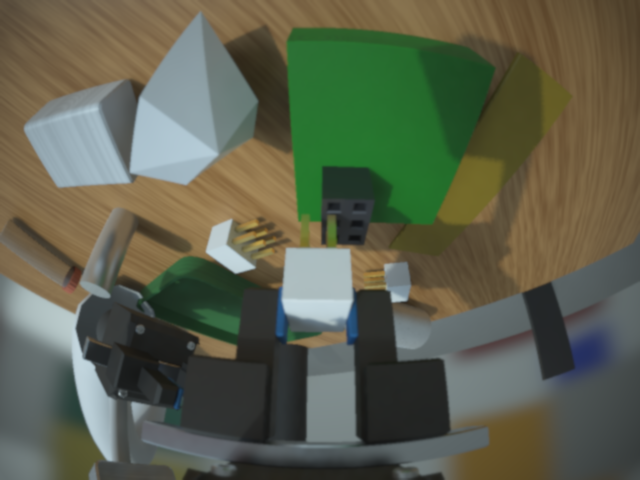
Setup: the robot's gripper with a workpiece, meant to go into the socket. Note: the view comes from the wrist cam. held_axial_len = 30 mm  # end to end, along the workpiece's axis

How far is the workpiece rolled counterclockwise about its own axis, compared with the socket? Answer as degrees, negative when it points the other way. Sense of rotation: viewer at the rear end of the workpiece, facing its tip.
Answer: 0
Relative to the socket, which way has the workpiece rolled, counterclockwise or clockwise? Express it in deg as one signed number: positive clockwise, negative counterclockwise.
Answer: 0
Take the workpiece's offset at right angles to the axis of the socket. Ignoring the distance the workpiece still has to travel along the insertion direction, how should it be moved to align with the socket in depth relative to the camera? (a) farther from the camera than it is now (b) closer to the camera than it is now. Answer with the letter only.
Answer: b
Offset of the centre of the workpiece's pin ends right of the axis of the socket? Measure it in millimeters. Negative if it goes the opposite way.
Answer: -9
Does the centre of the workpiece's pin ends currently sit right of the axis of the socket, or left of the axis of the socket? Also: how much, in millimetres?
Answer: Left, 9 mm
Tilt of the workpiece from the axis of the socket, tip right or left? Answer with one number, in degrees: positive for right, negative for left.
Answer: 0
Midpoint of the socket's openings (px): (345, 224)
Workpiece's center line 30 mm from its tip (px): (317, 318)
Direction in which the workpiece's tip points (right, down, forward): [0.02, -0.82, 0.57]
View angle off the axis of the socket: 51°
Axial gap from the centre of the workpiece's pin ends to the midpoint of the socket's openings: 1 mm
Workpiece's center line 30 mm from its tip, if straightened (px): (317, 318)
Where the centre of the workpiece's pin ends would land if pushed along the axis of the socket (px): (318, 229)
